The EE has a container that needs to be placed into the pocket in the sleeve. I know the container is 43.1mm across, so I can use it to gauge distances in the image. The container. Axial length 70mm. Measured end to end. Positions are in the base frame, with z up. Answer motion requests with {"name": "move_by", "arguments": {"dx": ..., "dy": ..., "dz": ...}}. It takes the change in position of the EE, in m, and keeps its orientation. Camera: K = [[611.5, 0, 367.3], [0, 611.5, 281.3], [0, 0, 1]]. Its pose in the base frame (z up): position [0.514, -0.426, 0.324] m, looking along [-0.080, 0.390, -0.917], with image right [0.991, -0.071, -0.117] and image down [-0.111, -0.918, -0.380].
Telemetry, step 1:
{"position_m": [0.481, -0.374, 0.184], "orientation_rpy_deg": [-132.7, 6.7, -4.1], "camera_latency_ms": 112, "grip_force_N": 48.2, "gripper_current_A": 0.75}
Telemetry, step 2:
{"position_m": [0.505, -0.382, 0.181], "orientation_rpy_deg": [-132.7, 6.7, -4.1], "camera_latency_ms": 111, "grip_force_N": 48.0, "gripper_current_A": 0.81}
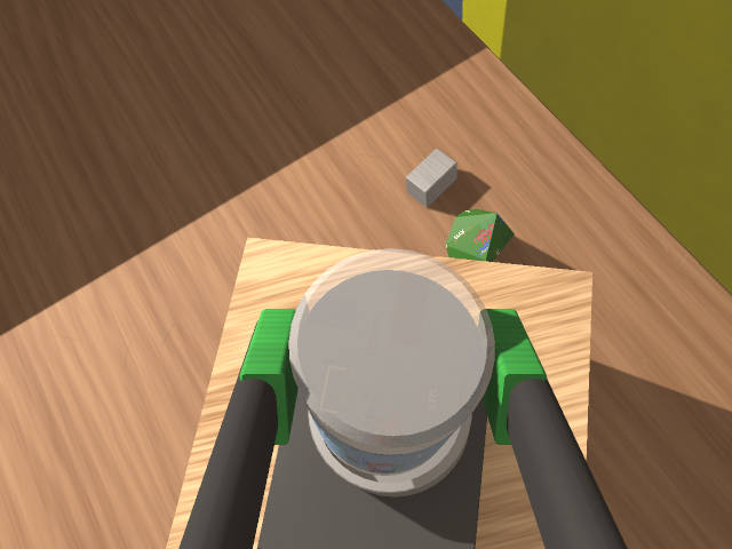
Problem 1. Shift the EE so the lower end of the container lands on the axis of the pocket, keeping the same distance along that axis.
{"name": "move_by", "arguments": {"dx": 0.000, "dy": 0.003, "dz": 0.000}}
